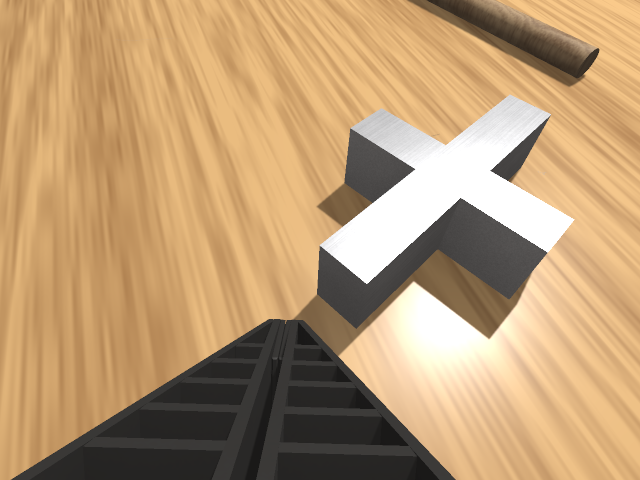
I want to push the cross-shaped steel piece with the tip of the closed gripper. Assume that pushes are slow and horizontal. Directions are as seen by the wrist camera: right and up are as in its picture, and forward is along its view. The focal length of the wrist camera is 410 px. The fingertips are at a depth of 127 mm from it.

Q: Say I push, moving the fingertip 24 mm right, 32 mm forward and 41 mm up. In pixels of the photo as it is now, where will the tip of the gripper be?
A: (354, 214)

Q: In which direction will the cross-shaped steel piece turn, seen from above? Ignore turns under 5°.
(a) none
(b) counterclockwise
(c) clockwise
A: c
